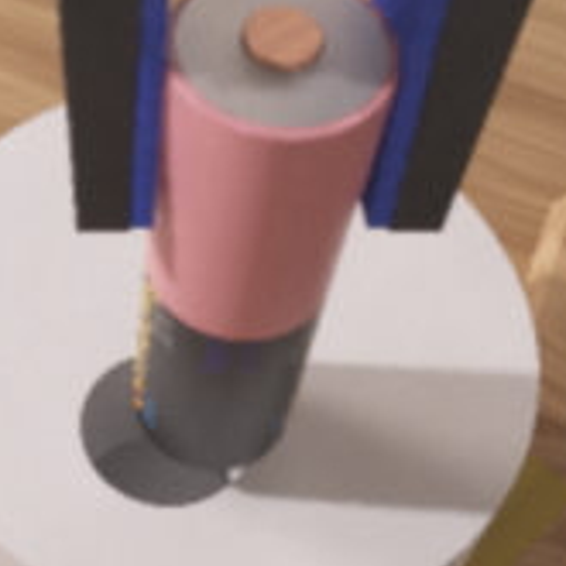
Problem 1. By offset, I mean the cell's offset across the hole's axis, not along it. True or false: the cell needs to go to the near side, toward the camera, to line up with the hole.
True
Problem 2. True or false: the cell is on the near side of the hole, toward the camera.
False
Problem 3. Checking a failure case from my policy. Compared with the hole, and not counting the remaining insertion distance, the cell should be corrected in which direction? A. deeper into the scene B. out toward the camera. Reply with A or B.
B
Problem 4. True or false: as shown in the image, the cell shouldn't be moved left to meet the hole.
False
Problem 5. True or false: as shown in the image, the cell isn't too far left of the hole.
True
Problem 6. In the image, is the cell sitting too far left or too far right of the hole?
Right
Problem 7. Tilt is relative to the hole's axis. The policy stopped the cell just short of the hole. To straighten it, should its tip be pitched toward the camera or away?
Its tip should be pitched toward the camera.
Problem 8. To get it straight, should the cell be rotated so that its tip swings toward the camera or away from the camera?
Toward the camera
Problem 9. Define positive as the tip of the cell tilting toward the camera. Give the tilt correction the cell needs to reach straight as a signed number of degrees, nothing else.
3
